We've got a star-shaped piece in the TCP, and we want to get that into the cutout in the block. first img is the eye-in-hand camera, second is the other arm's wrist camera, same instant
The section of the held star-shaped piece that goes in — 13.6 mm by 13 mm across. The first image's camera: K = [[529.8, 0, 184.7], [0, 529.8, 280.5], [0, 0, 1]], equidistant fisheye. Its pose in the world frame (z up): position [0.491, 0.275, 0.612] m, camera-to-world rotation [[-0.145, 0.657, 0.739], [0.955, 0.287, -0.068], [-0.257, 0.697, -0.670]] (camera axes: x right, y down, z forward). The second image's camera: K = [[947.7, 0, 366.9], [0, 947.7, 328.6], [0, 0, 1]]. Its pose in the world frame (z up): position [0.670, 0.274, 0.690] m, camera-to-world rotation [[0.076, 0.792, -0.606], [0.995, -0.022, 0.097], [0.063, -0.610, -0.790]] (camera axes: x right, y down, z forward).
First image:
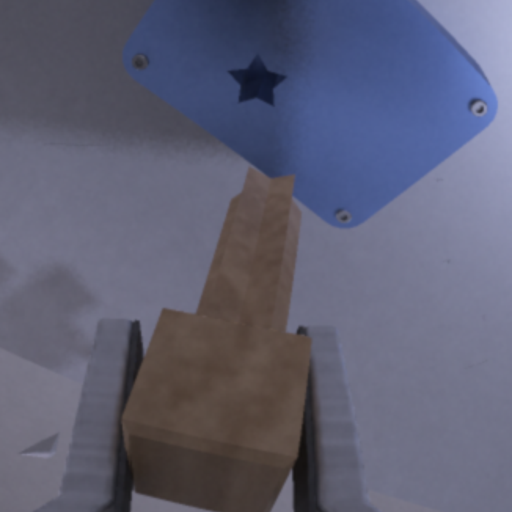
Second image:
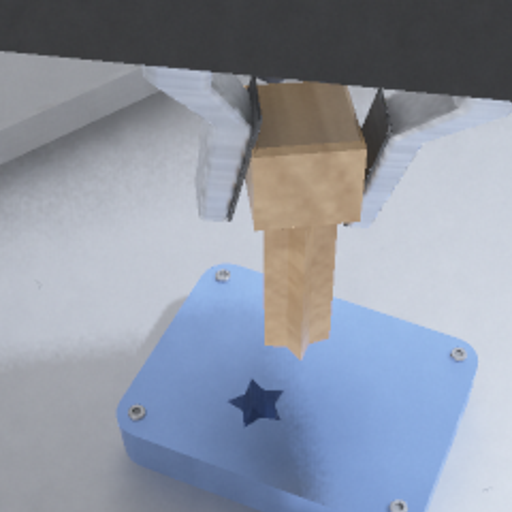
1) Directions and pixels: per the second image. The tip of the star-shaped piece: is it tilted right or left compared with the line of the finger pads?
right
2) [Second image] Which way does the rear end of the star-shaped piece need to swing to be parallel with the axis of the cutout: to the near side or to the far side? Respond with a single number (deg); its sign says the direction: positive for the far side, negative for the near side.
-2
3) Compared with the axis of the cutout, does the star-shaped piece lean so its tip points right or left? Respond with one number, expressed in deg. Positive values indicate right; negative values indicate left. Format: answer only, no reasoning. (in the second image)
-1
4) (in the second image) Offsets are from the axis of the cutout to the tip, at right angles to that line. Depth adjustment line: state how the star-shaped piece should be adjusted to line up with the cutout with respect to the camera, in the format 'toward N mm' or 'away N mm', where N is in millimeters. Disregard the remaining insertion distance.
away 5.6 mm
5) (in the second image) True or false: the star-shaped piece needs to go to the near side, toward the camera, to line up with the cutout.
False
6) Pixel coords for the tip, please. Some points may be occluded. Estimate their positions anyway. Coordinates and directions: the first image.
x=268, y=194
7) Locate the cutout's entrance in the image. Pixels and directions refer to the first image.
x=256, y=82
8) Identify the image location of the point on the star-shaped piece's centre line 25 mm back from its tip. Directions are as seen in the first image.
x=248, y=286
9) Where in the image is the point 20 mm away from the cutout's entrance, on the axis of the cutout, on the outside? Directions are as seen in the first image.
x=242, y=121
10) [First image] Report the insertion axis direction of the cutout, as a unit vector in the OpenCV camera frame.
[0.26, -0.70, 0.67]
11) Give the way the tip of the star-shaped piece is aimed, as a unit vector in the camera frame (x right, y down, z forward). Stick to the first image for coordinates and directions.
[0.24, -0.68, 0.69]
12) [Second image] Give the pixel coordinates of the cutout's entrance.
x=257, y=403
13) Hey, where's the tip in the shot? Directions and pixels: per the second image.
x=295, y=335
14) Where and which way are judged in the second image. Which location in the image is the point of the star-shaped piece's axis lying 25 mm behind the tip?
x=297, y=252
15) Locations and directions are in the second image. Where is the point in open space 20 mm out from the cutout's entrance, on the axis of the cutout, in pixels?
x=255, y=354
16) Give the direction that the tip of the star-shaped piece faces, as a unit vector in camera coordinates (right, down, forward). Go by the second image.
[-0.08, 0.64, 0.77]
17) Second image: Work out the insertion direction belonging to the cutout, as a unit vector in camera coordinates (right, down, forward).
[-0.06, 0.61, 0.79]
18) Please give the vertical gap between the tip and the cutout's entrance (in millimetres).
34.1
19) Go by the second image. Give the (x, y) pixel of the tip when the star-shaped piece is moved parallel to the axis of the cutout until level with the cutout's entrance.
x=295, y=422
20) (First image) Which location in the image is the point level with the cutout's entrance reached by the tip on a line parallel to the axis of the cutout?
x=287, y=113
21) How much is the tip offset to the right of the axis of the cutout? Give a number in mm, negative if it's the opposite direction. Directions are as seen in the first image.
+8.9
